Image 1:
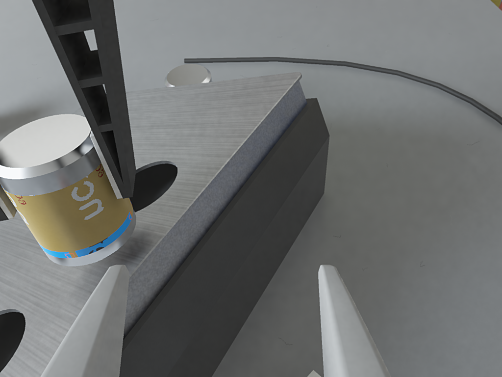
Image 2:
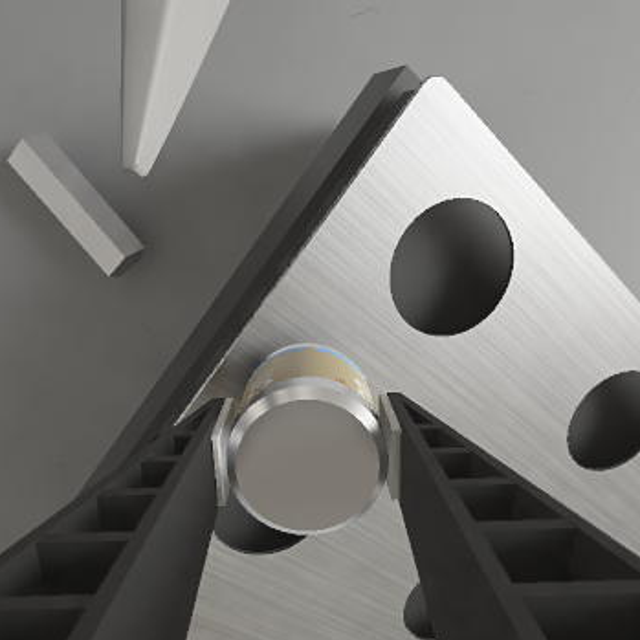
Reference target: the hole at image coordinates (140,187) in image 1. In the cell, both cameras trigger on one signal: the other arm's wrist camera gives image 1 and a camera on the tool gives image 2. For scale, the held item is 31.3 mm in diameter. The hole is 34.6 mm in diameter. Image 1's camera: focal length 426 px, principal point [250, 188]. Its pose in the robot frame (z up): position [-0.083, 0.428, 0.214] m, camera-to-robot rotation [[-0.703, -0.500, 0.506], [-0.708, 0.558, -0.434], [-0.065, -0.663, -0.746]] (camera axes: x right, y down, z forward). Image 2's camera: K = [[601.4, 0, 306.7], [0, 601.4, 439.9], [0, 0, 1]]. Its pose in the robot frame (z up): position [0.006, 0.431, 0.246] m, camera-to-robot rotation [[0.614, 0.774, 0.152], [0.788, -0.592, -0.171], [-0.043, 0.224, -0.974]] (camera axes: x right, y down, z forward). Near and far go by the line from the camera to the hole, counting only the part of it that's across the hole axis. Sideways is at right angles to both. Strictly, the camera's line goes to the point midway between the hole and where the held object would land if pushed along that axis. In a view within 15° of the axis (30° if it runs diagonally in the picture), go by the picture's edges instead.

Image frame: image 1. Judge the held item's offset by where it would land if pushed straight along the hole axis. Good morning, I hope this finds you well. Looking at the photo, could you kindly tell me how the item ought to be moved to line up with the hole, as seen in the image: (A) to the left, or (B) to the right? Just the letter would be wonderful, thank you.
B

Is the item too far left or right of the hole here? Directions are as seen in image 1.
left

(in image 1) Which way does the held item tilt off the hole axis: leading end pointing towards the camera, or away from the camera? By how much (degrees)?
away, 11°

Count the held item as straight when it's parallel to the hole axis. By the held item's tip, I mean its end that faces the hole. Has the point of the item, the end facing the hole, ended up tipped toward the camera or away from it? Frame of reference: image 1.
Away from it

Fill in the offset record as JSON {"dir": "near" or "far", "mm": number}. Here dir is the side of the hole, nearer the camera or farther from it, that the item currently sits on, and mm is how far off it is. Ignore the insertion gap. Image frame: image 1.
{"dir": "near", "mm": 24.3}

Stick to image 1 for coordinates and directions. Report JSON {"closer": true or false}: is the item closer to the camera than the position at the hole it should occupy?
{"closer": true}

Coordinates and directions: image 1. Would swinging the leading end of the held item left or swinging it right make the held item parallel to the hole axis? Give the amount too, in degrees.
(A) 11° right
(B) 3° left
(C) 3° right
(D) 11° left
A

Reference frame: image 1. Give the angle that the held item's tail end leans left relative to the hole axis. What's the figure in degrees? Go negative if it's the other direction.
-11
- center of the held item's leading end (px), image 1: [93, 234]
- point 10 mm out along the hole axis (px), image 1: [127, 168]
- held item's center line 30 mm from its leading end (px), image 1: [57, 165]
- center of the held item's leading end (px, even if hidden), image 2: [307, 403]
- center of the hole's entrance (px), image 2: [267, 504]
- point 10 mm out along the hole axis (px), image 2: [275, 523]
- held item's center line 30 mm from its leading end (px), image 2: [307, 449]
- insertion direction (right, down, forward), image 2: [-0.25, -0.43, 0.87]
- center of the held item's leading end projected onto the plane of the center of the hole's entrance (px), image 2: [300, 392]
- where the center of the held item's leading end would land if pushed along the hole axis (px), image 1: [105, 248]

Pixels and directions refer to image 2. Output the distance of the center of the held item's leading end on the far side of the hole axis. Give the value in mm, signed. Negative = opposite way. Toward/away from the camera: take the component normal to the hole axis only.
-26.8

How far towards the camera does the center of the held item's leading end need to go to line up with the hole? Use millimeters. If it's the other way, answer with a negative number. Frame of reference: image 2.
-26.8
